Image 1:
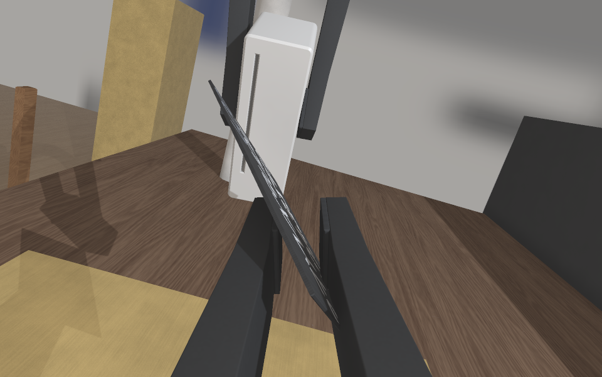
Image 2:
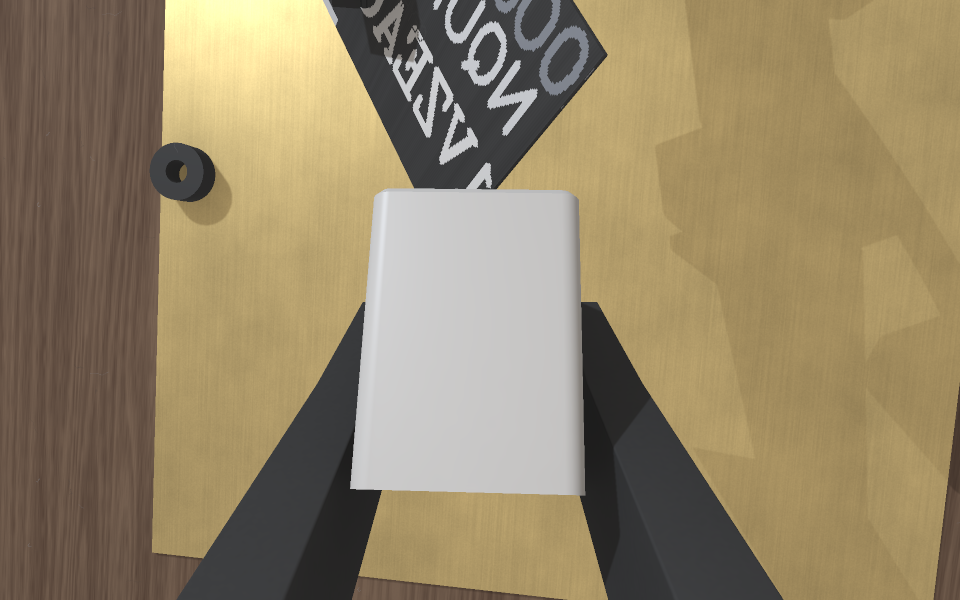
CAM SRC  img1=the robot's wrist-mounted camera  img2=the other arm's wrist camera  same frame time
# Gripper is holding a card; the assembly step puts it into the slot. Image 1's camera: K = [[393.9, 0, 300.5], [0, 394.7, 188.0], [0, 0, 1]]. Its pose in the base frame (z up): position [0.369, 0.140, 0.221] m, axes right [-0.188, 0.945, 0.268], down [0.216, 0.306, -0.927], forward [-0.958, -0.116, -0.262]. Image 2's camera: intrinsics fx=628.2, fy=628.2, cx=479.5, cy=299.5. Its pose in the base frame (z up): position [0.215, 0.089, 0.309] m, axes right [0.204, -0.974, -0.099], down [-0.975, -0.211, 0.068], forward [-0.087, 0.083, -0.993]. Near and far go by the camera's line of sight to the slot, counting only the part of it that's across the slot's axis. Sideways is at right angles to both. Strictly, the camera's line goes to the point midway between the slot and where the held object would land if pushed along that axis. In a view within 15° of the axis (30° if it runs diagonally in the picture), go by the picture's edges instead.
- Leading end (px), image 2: [512, 169]
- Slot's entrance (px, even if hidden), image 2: [524, 276]
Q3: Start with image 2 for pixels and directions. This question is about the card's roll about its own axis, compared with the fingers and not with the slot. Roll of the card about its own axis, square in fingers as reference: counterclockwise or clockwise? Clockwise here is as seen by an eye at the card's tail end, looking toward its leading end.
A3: Counterclockwise
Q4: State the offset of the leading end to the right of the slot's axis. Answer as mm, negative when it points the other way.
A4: -2
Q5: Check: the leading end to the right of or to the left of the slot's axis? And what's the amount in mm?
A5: Left, 2 mm
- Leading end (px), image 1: [246, 137]
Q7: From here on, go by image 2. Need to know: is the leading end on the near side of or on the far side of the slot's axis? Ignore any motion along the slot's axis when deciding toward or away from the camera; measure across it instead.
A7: Near side
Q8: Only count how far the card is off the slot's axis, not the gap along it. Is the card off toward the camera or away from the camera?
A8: toward the camera
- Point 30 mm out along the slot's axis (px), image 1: [233, 157]
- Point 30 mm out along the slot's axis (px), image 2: [525, 126]
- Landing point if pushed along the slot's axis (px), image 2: [510, 271]
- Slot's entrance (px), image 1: [248, 119]
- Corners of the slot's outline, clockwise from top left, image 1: [255, 56], [258, 57], [243, 171], [240, 170]
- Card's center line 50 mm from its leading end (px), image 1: [294, 231]
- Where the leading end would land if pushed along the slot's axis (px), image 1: [255, 115]
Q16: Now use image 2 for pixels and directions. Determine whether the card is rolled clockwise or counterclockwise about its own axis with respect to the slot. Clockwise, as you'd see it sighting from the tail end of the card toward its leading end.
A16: Counterclockwise
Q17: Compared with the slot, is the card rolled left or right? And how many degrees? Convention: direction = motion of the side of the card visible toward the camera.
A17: Right, 34°
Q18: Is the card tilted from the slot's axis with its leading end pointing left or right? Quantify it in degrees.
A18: Right, 27°
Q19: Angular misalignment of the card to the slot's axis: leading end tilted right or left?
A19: Right
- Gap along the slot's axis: 19 mm
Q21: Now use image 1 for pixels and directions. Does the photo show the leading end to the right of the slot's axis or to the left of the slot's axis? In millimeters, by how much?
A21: Right, 2 mm
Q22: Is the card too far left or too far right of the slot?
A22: right
